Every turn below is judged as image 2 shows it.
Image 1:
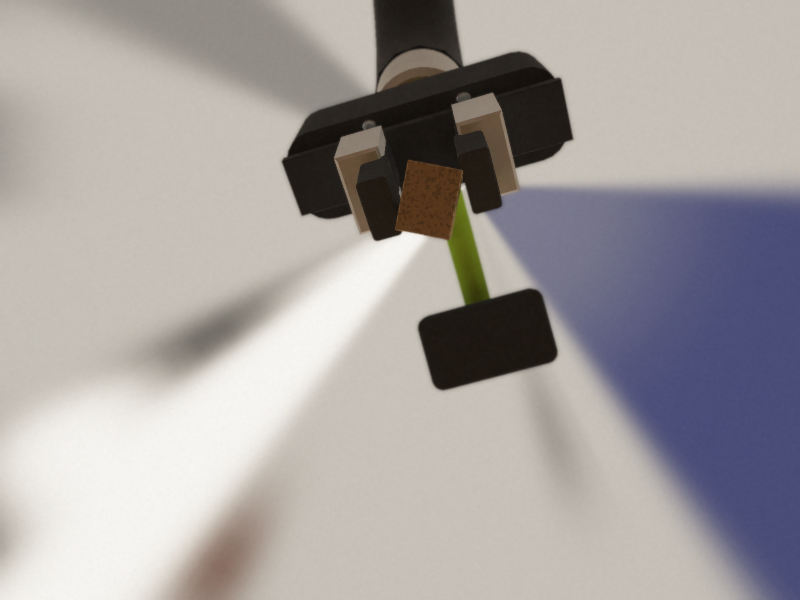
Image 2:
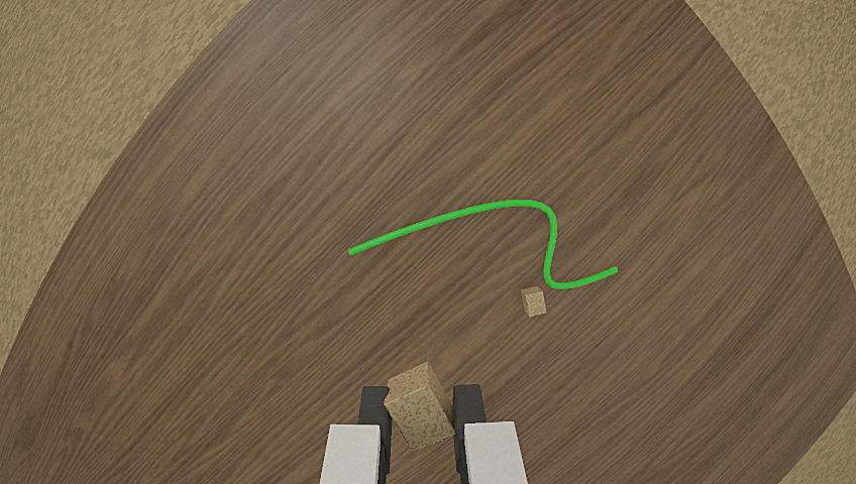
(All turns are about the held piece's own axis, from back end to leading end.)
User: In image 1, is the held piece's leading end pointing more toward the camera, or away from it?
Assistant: toward

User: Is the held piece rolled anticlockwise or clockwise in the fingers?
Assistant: anticlockwise
